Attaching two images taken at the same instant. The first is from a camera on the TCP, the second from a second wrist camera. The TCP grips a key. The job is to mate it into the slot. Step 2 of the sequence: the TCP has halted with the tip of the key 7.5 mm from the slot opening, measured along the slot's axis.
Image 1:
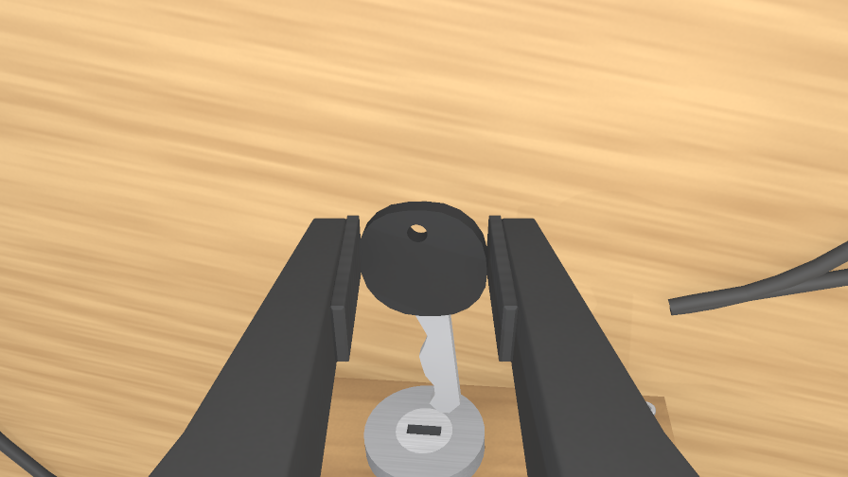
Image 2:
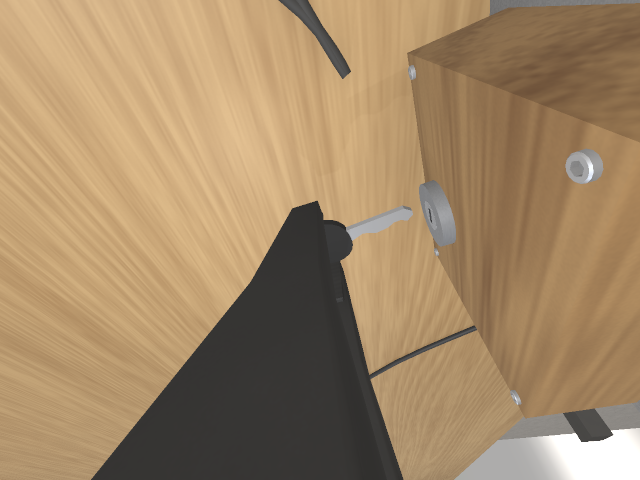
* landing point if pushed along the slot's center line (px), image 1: (446, 429)
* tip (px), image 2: (411, 211)
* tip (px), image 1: (445, 408)
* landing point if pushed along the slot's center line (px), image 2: (428, 205)
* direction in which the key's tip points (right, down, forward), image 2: [0.90, -0.35, -0.25]
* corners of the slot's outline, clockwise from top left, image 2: (428, 206), (430, 210), (432, 224), (430, 220)
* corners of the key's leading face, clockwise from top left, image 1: (440, 404), (450, 404), (449, 412), (439, 412)
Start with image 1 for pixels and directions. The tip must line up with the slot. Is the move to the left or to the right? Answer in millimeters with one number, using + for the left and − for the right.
5
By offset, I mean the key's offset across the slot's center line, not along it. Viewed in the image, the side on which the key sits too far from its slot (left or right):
Right
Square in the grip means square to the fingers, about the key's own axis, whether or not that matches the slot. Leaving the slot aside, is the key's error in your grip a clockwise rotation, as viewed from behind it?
Yes
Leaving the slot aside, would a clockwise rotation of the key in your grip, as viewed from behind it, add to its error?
Yes
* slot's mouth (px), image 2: (430, 215)
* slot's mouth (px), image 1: (424, 430)
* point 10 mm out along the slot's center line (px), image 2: (408, 222)
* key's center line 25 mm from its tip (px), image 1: (433, 328)
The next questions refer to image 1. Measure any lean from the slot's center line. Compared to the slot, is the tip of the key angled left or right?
Right.
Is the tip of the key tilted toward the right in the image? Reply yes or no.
yes
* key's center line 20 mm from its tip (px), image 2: (369, 227)
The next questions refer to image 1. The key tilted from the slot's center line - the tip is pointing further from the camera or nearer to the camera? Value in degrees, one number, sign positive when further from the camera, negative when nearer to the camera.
-1
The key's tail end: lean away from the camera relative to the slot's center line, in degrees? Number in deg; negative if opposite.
1
